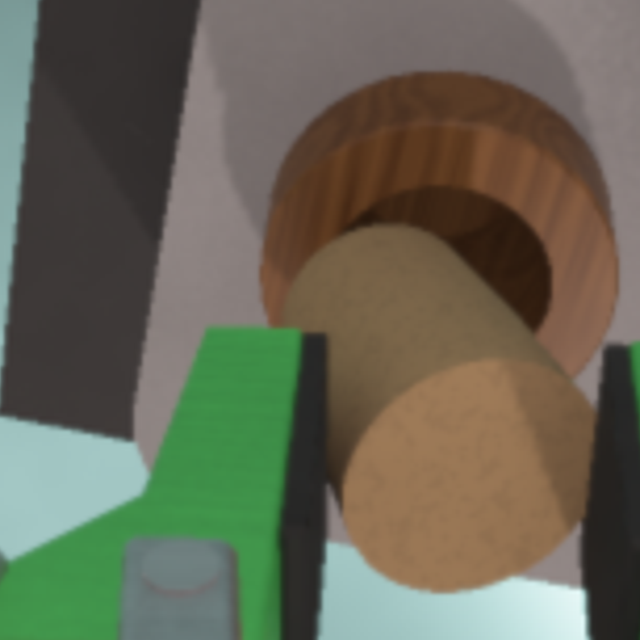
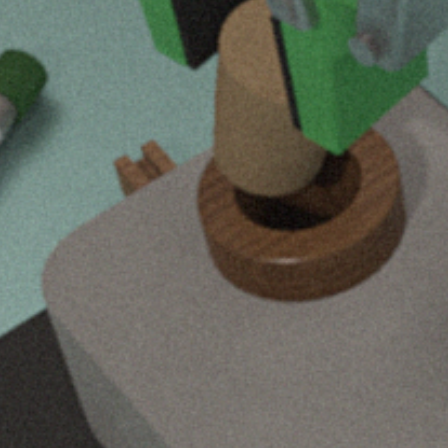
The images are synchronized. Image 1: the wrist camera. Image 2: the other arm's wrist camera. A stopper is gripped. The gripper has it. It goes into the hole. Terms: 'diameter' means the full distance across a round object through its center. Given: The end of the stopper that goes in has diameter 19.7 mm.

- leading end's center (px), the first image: [377, 315]
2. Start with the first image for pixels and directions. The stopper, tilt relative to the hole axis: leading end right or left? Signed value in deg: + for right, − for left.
-18
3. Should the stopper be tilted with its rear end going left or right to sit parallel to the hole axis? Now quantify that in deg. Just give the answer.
18 degrees left
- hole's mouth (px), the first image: [439, 287]
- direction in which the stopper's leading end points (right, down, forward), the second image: [-0.21, 0.63, 0.75]
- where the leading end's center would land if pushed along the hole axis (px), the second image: [272, 169]
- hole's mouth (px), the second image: [297, 182]
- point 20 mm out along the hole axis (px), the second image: [278, 94]
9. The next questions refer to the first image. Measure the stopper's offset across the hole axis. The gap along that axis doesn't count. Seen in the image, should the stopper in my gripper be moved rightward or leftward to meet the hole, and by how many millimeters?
Rightward, 5.4 mm
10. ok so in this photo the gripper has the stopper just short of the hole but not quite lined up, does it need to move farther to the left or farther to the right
farther to the right
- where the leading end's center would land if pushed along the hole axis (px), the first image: [379, 287]
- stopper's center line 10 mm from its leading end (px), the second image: [275, 113]
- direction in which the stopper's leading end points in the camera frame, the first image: [-0.29, -0.54, 0.79]
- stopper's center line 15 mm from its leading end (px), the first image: [428, 401]
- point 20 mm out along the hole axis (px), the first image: [437, 420]
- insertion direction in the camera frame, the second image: [0.08, 0.74, 0.67]
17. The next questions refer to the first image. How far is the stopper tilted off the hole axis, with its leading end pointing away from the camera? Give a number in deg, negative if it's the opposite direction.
5
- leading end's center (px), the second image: [267, 150]
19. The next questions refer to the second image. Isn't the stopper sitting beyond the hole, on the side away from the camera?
Yes
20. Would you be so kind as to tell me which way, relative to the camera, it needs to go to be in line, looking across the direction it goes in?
Toward the camera
